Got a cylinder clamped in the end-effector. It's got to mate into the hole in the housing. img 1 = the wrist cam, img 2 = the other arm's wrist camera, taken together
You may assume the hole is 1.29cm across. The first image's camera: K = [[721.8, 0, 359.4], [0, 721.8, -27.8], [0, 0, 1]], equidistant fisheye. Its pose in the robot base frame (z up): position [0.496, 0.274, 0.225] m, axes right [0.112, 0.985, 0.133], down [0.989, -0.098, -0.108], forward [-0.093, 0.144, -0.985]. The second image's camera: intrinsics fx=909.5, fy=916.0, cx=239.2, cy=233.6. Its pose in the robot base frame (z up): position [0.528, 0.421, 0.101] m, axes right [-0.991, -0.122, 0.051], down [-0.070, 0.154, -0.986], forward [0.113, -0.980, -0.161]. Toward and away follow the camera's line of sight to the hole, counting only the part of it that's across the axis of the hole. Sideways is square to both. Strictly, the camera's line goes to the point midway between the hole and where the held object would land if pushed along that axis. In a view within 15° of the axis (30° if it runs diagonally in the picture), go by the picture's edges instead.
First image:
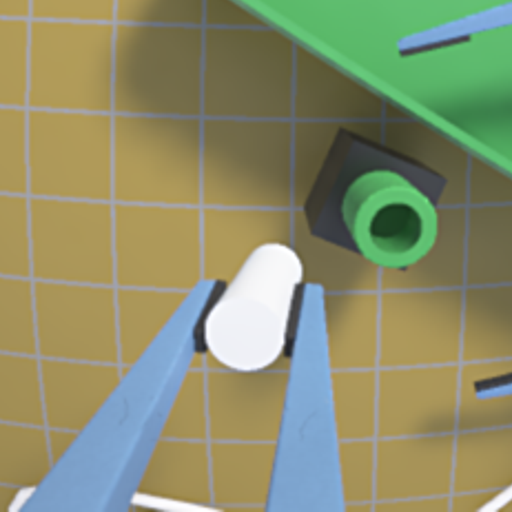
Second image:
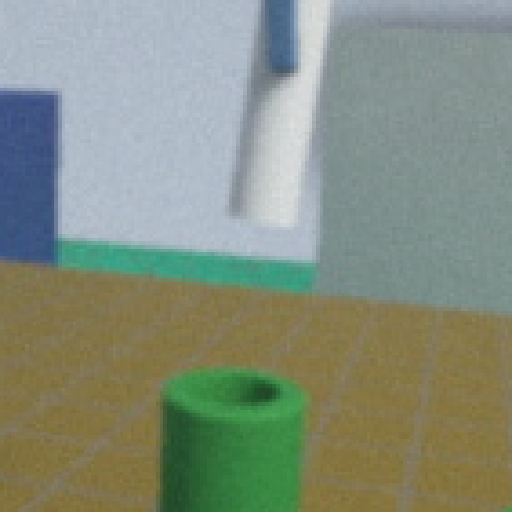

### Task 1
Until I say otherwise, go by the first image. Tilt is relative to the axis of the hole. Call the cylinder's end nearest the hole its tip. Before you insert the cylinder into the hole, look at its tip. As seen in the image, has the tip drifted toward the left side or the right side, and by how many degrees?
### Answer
The right side, 4.4 degrees
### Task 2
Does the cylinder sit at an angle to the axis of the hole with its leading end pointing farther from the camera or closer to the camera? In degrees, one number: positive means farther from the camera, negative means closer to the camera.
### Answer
+6.8
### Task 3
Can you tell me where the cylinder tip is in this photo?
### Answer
(273, 271)
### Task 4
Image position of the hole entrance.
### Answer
(396, 228)
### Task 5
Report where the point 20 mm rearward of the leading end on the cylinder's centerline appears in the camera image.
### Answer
(262, 295)
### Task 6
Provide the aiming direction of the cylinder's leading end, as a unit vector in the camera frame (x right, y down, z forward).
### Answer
[-0.02, 0.19, 0.98]
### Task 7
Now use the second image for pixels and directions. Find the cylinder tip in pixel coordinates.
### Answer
(260, 220)
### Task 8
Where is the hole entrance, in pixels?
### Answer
(235, 389)
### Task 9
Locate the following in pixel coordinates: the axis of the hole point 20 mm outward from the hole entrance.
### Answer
(242, 248)
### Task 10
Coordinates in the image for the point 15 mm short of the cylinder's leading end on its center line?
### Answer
(275, 131)
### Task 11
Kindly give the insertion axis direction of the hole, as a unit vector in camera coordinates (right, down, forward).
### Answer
[-0.05, 0.99, 0.16]
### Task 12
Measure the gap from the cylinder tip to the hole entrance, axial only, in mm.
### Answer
19.5
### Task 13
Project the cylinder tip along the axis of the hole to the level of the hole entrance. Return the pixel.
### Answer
(254, 334)
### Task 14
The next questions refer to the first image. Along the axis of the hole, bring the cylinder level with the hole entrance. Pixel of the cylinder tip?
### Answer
(271, 246)
